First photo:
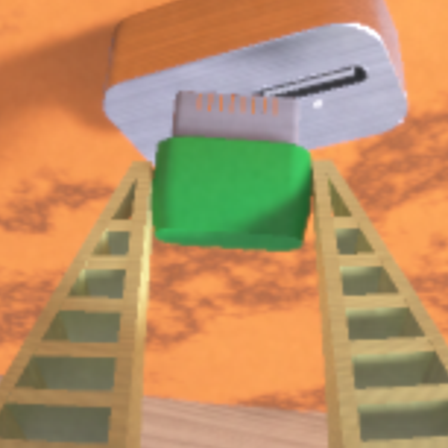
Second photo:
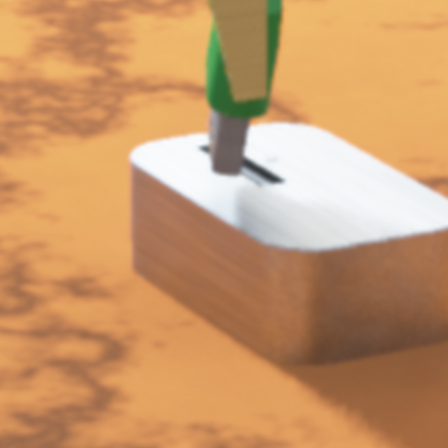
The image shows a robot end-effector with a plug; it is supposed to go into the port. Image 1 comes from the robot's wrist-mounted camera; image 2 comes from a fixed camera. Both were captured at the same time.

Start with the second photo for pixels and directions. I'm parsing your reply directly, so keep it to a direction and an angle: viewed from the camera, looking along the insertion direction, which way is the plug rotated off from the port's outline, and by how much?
clockwise 26°
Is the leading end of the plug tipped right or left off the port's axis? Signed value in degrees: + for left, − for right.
10
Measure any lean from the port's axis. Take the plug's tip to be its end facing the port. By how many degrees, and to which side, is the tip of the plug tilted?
10° to the left
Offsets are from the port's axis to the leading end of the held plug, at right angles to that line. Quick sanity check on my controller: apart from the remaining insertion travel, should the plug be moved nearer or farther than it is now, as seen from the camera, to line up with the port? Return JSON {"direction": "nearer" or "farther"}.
{"direction": "farther"}
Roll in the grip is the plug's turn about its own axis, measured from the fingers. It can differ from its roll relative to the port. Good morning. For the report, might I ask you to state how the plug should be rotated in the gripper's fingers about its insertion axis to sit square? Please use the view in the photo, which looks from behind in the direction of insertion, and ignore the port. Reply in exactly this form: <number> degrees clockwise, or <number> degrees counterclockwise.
2 degrees counterclockwise
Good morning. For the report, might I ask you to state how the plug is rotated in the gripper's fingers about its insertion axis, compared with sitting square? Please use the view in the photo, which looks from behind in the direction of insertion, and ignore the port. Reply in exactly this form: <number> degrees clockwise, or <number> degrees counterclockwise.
2 degrees clockwise
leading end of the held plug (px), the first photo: (237, 100)
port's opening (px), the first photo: (308, 86)
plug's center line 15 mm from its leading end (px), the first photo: (232, 174)
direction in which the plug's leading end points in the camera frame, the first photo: [0.07, -0.88, 0.47]
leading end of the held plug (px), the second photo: (223, 151)
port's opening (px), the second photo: (241, 164)
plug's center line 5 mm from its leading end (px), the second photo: (229, 122)
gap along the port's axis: 7 mm
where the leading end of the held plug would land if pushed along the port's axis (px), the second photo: (223, 191)
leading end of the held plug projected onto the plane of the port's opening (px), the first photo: (238, 72)
